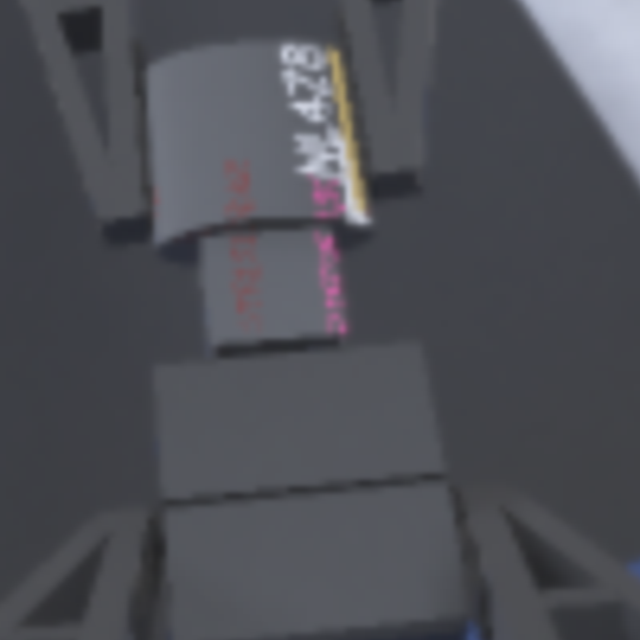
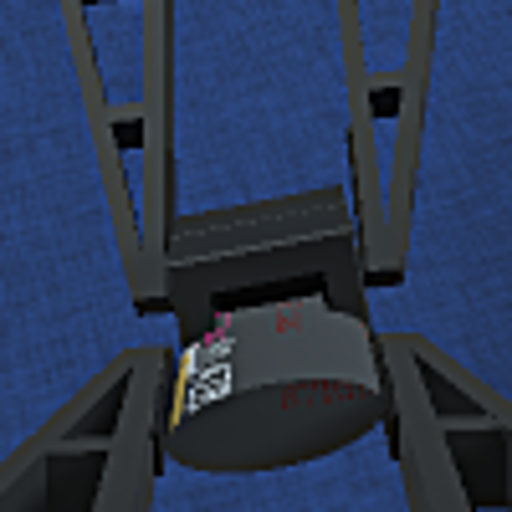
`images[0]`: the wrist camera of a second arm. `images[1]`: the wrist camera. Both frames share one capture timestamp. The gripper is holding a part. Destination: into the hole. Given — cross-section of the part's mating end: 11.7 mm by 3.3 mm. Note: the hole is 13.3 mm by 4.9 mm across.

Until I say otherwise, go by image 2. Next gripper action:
It's lined up and straight, so guide it straight in.
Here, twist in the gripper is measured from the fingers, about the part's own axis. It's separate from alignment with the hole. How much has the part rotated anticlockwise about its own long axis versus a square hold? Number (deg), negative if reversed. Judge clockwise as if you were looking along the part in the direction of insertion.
8
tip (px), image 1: x=278, y=349
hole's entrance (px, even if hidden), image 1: x=285, y=393
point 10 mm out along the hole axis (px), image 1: x=273, y=292
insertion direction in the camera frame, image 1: [0.12, 0.68, -0.73]
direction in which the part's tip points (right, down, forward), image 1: [0.12, 0.68, -0.73]
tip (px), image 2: x=273, y=318
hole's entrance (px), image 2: x=270, y=303
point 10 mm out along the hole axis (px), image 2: x=271, y=331
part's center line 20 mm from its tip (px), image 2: x=274, y=380
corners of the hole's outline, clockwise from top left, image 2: x=208, y=293, x=324, y=270, x=332, y=313, x=216, y=336
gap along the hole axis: 4.5 mm
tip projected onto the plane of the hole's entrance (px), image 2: x=272, y=306
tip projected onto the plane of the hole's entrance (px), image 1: x=283, y=395
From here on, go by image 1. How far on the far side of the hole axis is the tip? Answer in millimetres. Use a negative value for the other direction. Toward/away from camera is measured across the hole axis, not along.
0.3
